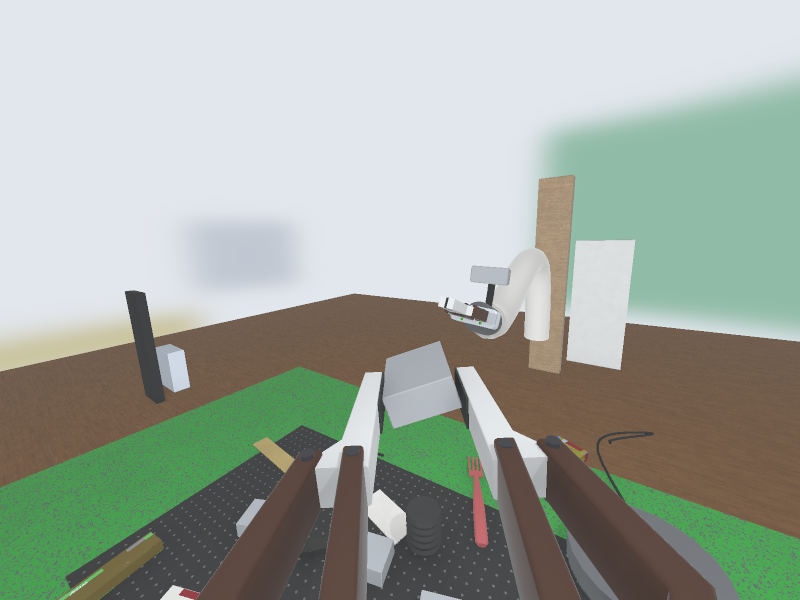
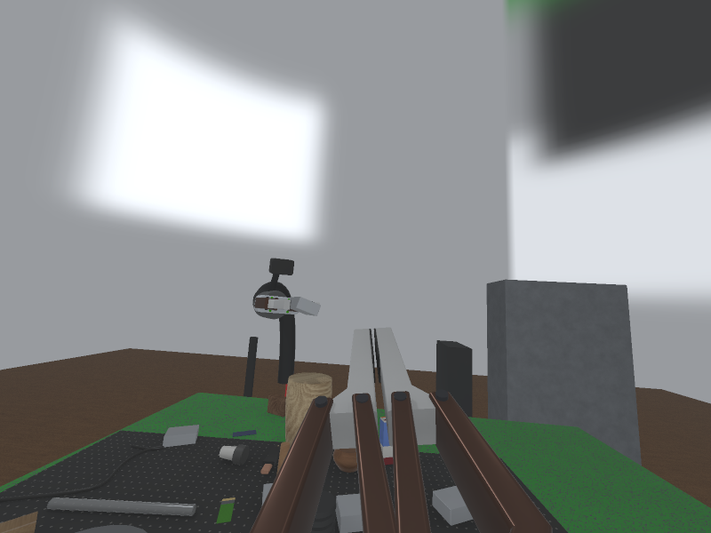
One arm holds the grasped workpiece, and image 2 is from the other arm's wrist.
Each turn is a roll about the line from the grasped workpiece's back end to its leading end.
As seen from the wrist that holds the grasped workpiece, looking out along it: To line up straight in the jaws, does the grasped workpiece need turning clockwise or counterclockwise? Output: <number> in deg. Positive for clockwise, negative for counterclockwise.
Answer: 16
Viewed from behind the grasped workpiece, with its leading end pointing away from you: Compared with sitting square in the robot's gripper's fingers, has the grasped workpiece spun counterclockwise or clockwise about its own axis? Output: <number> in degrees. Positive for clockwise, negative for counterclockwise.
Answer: -16
